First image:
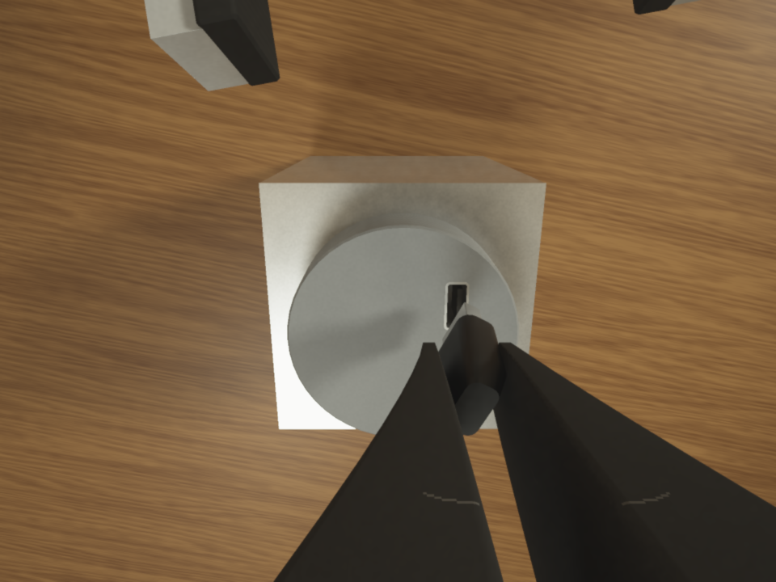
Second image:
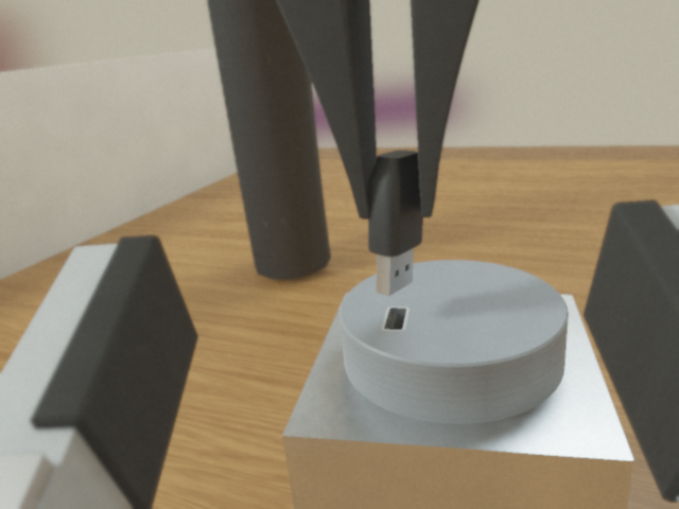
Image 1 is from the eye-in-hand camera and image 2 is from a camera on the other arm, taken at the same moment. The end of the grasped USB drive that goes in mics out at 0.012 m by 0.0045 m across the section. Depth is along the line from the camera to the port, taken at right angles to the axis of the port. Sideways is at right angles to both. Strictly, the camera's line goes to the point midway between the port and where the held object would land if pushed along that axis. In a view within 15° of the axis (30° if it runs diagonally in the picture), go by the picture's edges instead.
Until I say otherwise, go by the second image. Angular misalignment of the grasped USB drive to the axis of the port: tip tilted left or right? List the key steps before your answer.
Tip at (394, 287)
30 mm back along its center line: (397, 181)
If it were straight, that would be at (388, 182)
The difference has a component of 9.4 px right
At about 3.89 px/mm, that's 9.4 / 3.89 = 2.4 mm
Its rear end leans asin(2.4 / 30) = 5° that way, so its tip points left
Final answer: Left
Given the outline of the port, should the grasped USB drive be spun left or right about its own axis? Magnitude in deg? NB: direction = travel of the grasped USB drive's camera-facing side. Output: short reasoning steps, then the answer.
Across its tip, its midline runs from (387, 285) to (401, 289)
Matched to the port, that would run from (386, 287) to (402, 288)
So it's rolled about 26° left
Final answer: 26° right
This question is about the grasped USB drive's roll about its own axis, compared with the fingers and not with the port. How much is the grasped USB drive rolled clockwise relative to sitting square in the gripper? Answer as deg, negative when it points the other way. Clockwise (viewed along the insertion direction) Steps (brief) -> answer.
Across its tip, its midline runs from (387, 285) to (401, 289)
Square in the fingers, that would run from (386, 287) to (402, 288)
So it's rolled about 26° clockwise
Final answer: 26
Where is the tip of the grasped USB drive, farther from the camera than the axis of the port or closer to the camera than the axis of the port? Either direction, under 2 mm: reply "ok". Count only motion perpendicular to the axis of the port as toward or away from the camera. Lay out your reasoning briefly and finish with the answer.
The second image: tip at (394, 287), port at (395, 318)
The first image: tip at (460, 324), port at (456, 306)
Let g be the gap along the axis, d the offset away from the second image's camera, and s the offset to the right in the second image
s ≈ 0.2 mm
In the second image it looks 8.5 mm out along the axis: 0.88 g + 0.48 d = 8.5
In the first image it looks 4.7 mm out along the axis: 0.38 g + 0.9 d - 0.2 s = 4.7
Solving: g = 8.8 mm, d = 1.5 mm
Final answer: ok
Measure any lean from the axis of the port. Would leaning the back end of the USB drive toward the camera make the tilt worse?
No
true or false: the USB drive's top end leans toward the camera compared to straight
false
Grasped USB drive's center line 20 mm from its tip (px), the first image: (466, 363)
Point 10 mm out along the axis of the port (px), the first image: (461, 320)
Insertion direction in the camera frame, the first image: [0.00, -0.33, 0.94]
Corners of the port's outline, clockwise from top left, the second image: (389, 307), (407, 308), (402, 330), (383, 329)
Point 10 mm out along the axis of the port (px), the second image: (393, 286)
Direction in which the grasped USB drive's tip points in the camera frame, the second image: [0.01, 0.94, 0.35]
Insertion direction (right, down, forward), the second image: [0.09, 0.92, 0.37]
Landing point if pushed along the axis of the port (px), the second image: (396, 315)
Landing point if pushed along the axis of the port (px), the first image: (456, 311)
